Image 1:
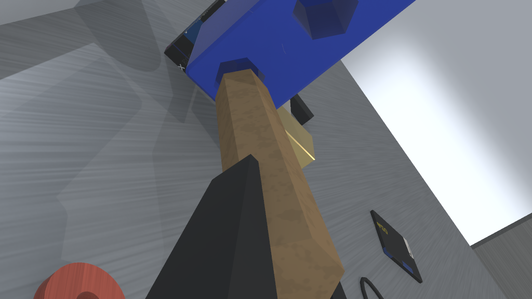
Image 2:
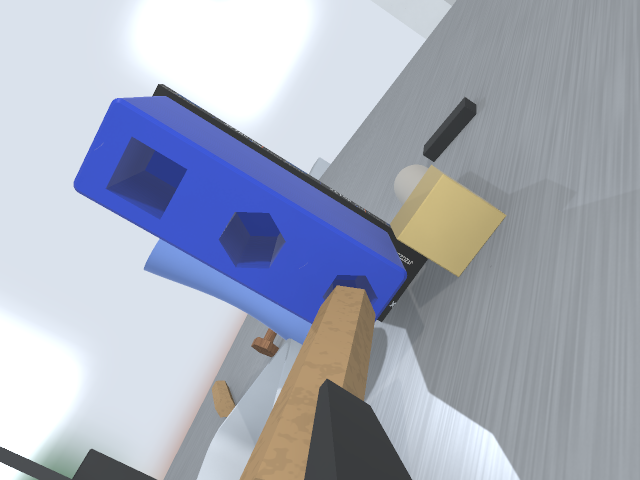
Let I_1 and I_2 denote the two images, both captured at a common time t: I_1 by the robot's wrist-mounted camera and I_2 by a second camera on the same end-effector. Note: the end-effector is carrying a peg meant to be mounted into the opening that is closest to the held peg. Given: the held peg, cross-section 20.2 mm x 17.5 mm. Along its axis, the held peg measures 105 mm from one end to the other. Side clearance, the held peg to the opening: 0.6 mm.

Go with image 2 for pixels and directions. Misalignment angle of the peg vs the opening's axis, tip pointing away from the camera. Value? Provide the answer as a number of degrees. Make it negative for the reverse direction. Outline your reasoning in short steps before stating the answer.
Tip at [347, 310]
50 mm back along its center line: [329, 372]
If it were straight, that would be at [358, 389]
The difference has a component of 18.4 px nearer to the camera
At about 3.26 px/mm, that's 18.4 / 3.26 = 5.6 mm
Its tail end leans asin(5.6 / 50) = 6° that way, so its tip points further from the camera
So: 6

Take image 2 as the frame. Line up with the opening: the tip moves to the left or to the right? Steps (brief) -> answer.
Tip at [347, 310], opening at [350, 297]
Gap along the axis ≈ 13.6 mm
Pushed straight in, it lands at [345, 295]
Its miss has a component of 3.9 px to the left
Scale that way ≈ 2.57 px/mm
Offset = 3.9 / 2.57 = 1.5 mm
So: right

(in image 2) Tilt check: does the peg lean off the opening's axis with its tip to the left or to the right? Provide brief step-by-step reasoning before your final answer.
Tip at [347, 310]
50 mm back along its center line: [329, 372]
If it were straight, that would be at [358, 389]
The difference has a component of 26.7 px to the left
At about 3.74 px/mm, that's 26.7 / 3.74 = 7.1 mm
Its tail end leans asin(7.1 / 50) = 8° that way, so its tip points to the right
So: right

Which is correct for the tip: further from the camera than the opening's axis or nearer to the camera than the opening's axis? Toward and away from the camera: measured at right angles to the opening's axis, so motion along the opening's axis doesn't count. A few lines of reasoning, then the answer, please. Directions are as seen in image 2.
Image 2: tip at [347, 310], opening at [350, 297]
Image 1: tip at [241, 93], opening at [239, 81]
Let g be the gap along the axis, d the offset away from image 2's camera, and s the offset to the right in image 2
s ≈ -1.5 mm
In image 2 it looks 4.3 mm out along the axis: 0.4 g + 0.92 d + 0.01 s = 4.3
In image 1 it looks 1.2 mm across the axis (right is positive): -1.0 d = 1.2
Solving: g = 13.5 mm, d = -1.2 mm
So: nearer
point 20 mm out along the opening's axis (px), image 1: [236, 104]
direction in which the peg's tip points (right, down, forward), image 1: [-0.13, -0.43, 0.89]
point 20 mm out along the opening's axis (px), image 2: [353, 320]
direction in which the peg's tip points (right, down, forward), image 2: [0.16, -0.22, 0.96]
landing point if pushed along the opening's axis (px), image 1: [242, 78]

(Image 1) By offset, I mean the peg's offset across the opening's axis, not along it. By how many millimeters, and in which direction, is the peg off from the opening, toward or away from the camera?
1.5 mm toward the camera

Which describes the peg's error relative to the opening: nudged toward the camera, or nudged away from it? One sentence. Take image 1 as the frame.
It's nudged toward the camera.
